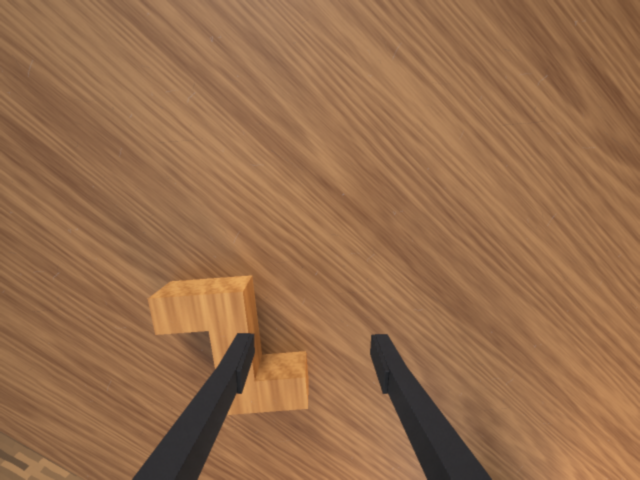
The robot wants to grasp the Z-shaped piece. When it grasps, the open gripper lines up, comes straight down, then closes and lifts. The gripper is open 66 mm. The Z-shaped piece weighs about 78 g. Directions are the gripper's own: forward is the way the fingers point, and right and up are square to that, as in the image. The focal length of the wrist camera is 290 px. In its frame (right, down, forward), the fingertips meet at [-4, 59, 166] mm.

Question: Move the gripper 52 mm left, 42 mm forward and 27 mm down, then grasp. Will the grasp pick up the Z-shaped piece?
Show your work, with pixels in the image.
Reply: Open fingertips: [193, 342] and [285, 343]
Their height above the table: 17 mm
Way in: clear.
The fingers overlap it by 14 mm from their tips.
Width at the pads: 26 mm
Once gripped, the pads press on it about 5° from head-on.
Weight: about 78 g
Center of mass: [237, 343], 1 mm horizontally from the middle of where it's gripped
The pads can hold that.
Answer: Yes.

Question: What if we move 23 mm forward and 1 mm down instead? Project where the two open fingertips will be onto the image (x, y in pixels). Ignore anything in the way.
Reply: [261, 323] and [363, 324]

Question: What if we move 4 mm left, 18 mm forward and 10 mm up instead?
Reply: [253, 312] and [359, 313]

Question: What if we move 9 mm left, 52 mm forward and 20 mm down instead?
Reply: [256, 327] and [342, 328]

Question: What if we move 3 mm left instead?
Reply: [249, 343] and [365, 344]
